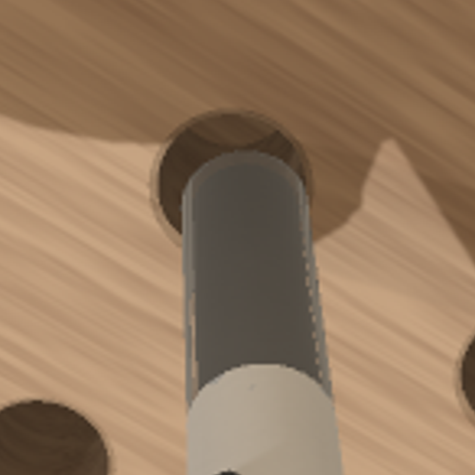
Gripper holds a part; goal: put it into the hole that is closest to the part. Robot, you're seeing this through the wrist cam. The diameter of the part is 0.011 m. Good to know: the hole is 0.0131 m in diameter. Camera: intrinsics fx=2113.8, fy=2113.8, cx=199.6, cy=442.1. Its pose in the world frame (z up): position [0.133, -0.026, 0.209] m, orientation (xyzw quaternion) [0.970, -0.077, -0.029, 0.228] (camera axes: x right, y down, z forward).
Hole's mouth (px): (231, 188)
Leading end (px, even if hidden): (244, 202)
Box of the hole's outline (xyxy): [157, 116, 305, 257]
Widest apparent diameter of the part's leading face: 113 px
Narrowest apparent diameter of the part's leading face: 100 px
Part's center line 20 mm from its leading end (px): (253, 323)
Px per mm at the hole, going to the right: 11.4
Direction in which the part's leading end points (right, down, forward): [-0.02, -0.57, 0.82]
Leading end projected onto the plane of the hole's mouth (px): (244, 191)
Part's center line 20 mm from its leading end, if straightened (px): (243, 290)
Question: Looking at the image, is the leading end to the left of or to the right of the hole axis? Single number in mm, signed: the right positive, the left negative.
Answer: 1.2
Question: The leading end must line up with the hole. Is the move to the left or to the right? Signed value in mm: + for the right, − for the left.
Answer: -1.2
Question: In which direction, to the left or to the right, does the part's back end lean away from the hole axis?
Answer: Right
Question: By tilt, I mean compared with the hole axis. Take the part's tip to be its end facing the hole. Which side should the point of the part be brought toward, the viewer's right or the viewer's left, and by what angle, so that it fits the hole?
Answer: The viewer's right, 2°
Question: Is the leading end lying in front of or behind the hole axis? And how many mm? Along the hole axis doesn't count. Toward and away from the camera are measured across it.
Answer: 0.3 mm behind
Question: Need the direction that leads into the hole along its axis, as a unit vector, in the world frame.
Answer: [0.00, 0.00, -1.00]
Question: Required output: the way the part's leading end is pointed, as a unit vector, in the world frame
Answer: [-0.02, 0.15, -0.99]
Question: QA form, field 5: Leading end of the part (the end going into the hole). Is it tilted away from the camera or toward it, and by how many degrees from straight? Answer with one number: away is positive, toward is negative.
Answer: -8°
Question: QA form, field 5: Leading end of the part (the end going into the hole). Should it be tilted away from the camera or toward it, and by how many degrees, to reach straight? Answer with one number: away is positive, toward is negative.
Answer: 8°
